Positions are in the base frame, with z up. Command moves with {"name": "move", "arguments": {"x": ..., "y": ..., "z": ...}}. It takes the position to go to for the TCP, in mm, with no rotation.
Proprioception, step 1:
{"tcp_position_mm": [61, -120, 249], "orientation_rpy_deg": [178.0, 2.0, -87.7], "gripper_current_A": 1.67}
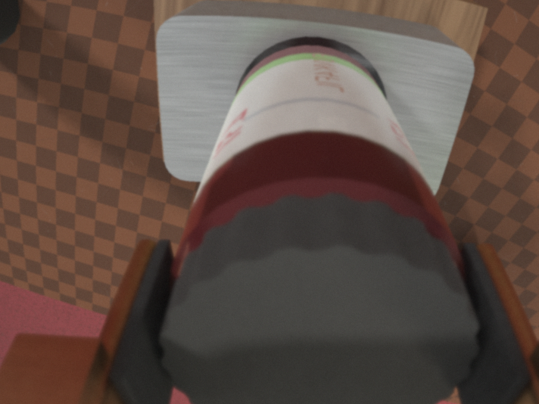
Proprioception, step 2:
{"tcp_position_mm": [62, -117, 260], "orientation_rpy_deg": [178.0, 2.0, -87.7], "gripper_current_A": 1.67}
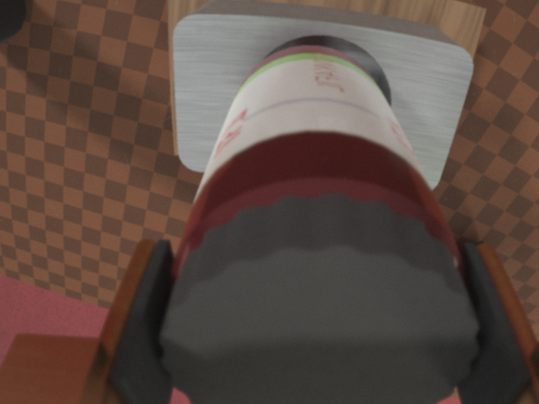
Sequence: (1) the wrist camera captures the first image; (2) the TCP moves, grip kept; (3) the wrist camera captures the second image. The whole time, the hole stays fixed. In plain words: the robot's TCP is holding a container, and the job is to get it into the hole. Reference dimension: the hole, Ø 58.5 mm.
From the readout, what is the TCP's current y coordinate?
-117 mm
